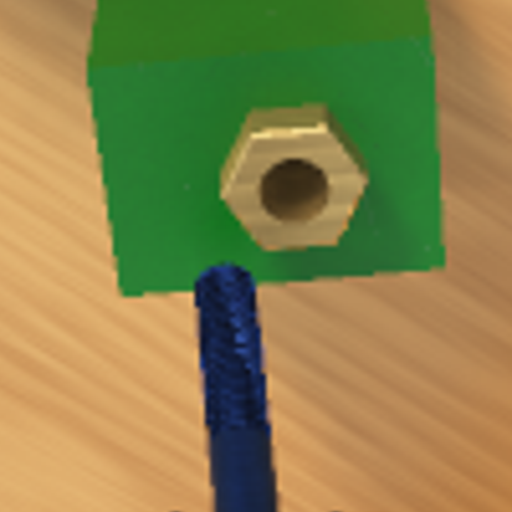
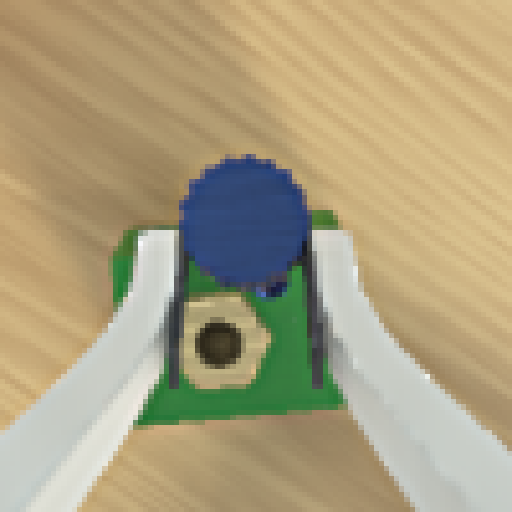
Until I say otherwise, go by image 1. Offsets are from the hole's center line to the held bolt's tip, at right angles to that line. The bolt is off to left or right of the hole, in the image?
Left
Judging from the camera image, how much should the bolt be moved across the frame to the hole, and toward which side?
7 mm toward the right
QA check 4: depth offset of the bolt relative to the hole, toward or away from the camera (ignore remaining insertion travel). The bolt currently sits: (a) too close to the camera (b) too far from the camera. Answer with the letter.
b
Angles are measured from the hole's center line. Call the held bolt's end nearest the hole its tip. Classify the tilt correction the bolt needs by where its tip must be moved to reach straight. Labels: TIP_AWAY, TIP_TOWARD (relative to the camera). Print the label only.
TIP_AWAY
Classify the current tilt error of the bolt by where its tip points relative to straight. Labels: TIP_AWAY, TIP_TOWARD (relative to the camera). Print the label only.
TIP_TOWARD
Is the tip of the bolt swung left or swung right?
It's swung left.
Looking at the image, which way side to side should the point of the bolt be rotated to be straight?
Right
